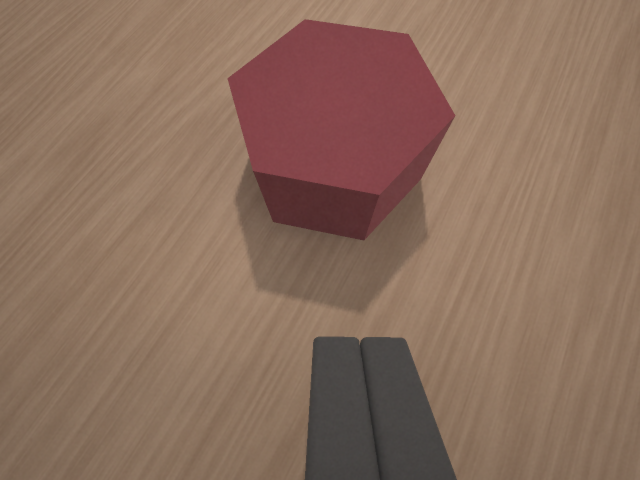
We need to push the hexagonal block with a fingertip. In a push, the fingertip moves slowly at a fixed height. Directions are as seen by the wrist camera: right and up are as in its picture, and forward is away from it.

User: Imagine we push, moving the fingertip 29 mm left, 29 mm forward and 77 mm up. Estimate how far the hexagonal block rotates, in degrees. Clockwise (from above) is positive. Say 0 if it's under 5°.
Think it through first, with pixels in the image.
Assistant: The push goes from (358, 368) to (275, 144).
In the image, it goes mostly up.
The center of mass is at (335, 134). Projected to the push's height, it's at (336, 126).
The push's line passes left of the center of mass.
Pushing up, left of the center of mass, turns it clockwise.
Answer: 21

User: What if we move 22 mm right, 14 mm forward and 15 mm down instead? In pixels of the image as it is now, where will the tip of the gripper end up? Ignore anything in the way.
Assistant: (416, 393)

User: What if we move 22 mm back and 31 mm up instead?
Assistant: (369, 272)

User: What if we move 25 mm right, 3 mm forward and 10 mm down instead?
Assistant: (437, 397)

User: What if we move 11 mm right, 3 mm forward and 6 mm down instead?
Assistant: (393, 384)
